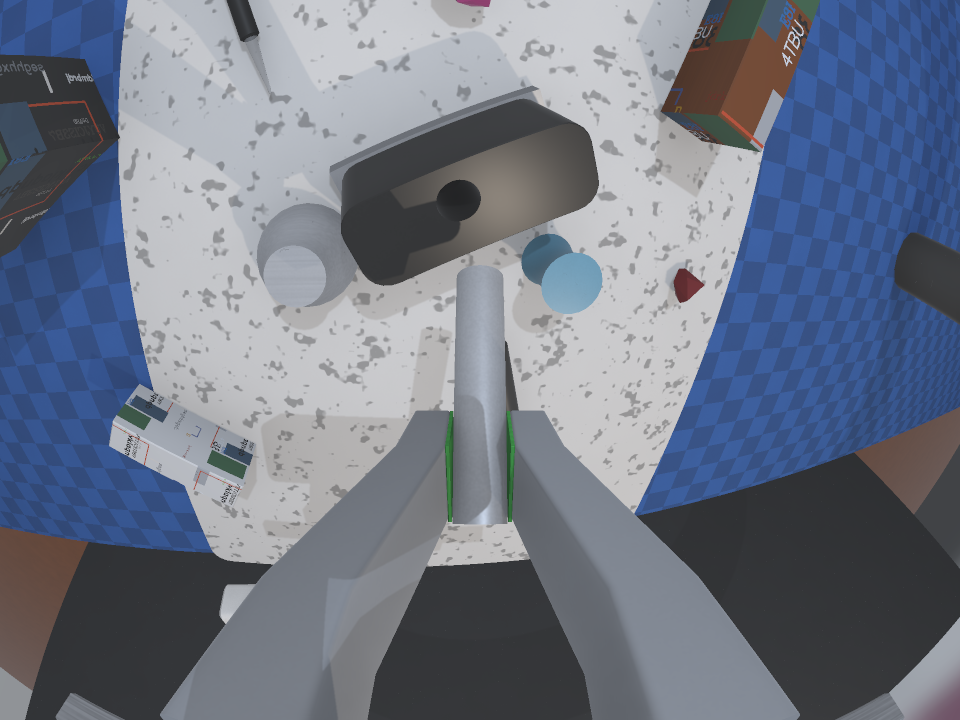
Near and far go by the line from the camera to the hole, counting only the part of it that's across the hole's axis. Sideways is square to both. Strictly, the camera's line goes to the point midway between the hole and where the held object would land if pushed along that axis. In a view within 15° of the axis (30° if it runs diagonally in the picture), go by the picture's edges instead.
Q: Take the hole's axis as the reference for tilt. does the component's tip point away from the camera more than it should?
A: no
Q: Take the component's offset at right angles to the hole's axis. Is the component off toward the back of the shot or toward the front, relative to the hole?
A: Toward the back
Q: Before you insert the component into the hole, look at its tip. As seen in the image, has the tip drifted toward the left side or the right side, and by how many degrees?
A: The right side, 23 degrees
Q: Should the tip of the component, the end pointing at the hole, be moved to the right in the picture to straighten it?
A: No
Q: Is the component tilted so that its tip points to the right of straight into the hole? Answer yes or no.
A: yes
